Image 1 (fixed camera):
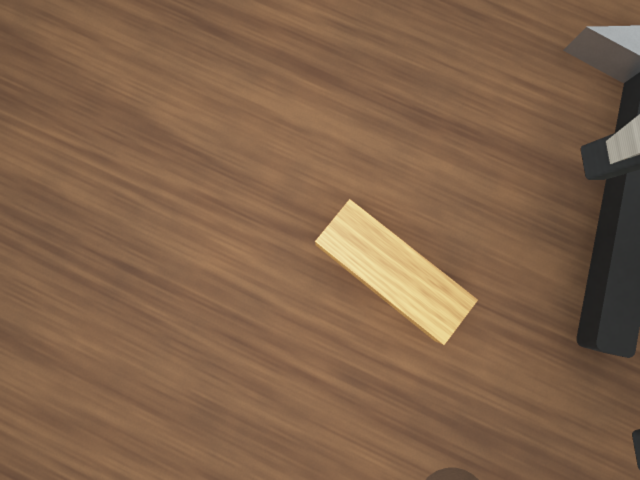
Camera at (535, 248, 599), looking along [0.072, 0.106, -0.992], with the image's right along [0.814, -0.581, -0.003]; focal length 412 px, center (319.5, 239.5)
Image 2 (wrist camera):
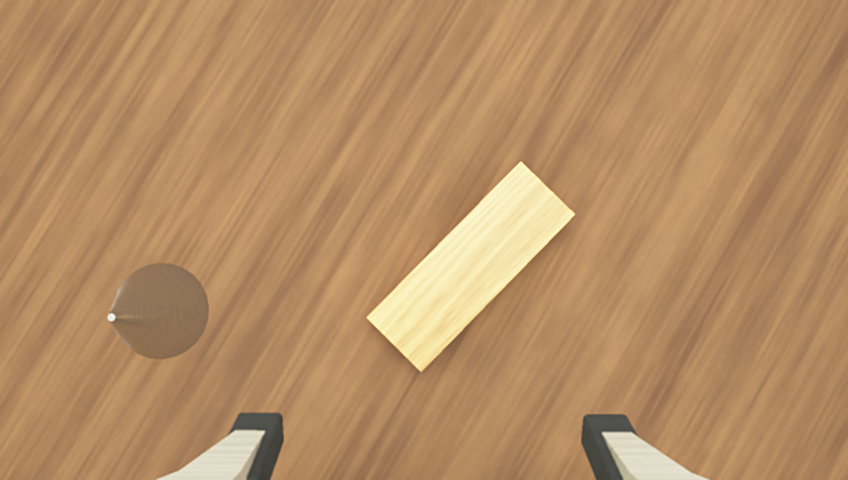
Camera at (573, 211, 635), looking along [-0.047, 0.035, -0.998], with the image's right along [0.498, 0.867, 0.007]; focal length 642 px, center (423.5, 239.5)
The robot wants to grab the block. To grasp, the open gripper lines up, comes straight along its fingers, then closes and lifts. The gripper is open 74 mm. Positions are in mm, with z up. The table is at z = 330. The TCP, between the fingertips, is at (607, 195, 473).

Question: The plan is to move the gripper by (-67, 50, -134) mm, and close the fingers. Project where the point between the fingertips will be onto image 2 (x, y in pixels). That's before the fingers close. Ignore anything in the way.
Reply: (447, 180)

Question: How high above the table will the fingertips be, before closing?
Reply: 9 mm

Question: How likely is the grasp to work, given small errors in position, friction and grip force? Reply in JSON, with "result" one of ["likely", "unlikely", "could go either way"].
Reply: {"result": "unlikely"}

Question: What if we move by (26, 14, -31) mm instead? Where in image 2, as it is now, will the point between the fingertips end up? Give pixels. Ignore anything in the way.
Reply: (515, 456)
